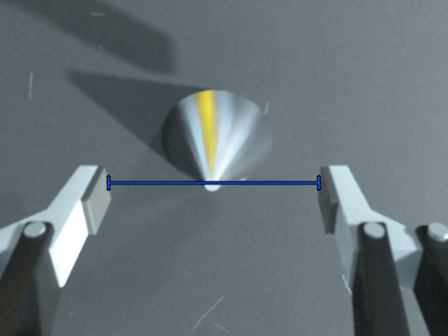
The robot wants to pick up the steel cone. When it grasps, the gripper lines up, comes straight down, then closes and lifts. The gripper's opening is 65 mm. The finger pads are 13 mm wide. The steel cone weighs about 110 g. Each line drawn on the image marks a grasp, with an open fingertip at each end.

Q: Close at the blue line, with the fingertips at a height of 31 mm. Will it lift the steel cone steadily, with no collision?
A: No.
